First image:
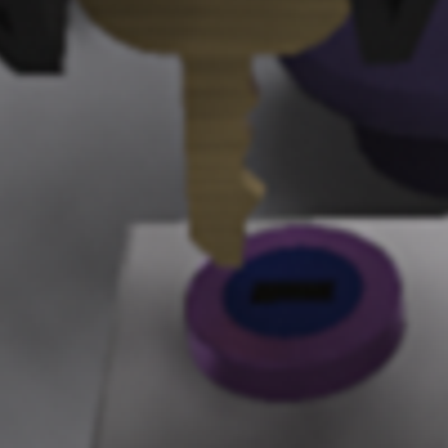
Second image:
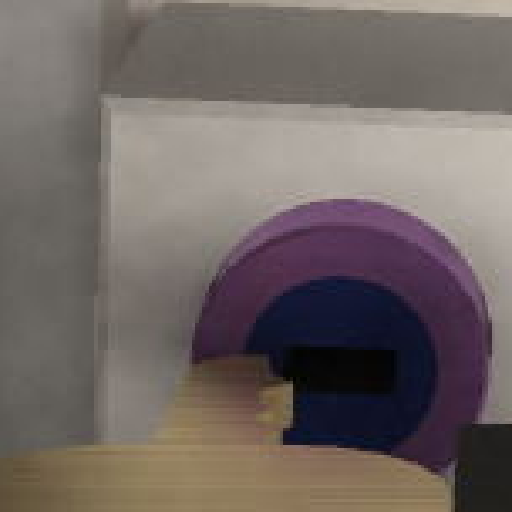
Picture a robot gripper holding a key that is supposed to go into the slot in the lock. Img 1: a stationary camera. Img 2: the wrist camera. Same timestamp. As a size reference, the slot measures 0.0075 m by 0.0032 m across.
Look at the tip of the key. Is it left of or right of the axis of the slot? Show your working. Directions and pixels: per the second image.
Tip at (250, 375), slot at (339, 370)
Gap along the axis ≈ 3.3 mm
Pushed straight in, it lands at (257, 352)
Its miss has a component of 84.0 px left
Scale that way ≈ 15.16 px/mm
Offset = 84.0 / 15.16 = 5.5 mm
Final answer: left

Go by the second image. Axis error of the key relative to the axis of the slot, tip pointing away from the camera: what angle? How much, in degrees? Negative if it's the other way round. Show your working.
If it were straight, the key would be seen about 26° from end-on
It's seen about 15° from end-on
Its tail end leans 26 - 15 = 11° towards the camera, so its tip points away from the camera
Final answer: +11
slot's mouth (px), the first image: (292, 292)
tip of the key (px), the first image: (230, 259)
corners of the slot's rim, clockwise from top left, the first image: (253, 281), (335, 279), (332, 302), (249, 304)
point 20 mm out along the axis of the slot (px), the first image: (274, 128)
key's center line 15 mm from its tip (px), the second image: (225, 440)
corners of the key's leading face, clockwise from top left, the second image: (235, 354), (267, 355), (266, 396), (234, 396)
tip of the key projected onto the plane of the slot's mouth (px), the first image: (233, 286)

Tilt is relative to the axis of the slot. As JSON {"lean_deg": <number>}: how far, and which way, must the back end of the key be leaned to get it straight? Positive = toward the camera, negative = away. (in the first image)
{"lean_deg": 11}
